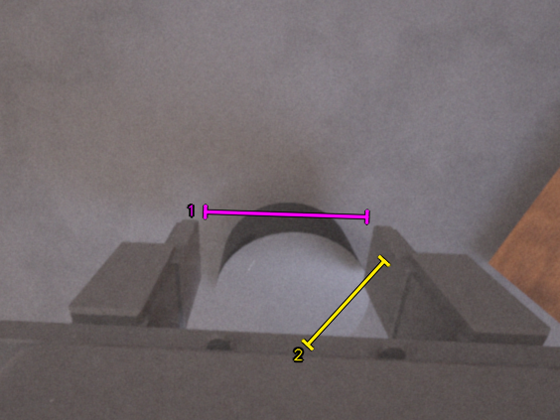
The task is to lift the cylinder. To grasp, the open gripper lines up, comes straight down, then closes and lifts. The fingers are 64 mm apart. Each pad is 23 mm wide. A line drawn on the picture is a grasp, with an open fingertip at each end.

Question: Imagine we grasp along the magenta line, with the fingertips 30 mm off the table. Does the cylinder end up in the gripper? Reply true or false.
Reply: false
